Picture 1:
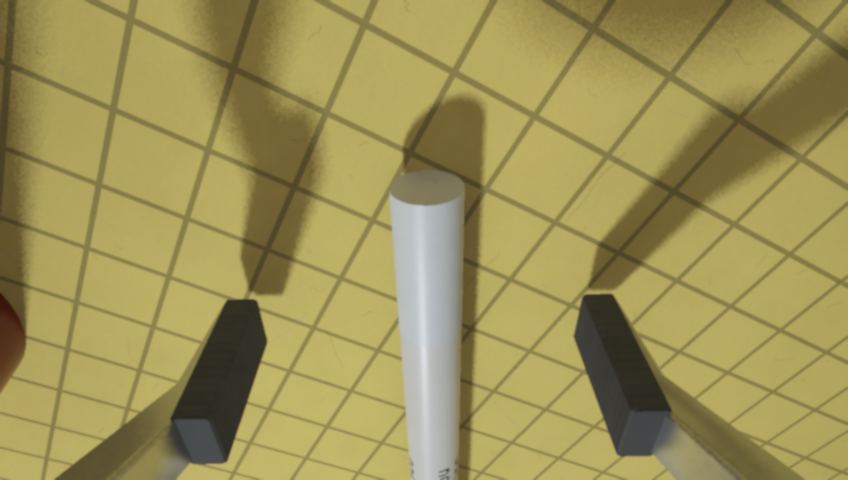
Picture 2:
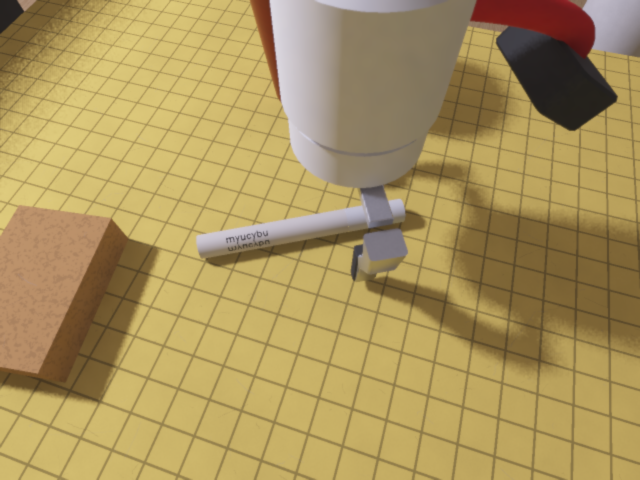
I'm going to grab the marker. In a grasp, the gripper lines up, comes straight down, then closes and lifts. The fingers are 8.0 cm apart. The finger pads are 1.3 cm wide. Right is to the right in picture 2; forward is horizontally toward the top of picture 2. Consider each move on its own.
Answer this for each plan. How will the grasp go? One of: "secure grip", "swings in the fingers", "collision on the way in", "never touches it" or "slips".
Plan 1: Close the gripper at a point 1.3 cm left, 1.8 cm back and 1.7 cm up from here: never touches it
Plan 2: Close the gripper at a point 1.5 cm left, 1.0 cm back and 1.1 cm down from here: collision on the way in
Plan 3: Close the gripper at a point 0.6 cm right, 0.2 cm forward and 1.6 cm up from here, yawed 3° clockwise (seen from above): never touches it
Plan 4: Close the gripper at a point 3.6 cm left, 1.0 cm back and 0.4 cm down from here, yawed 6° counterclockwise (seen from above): secure grip
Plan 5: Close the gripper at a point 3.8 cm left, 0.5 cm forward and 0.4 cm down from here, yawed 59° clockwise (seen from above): collision on the way in
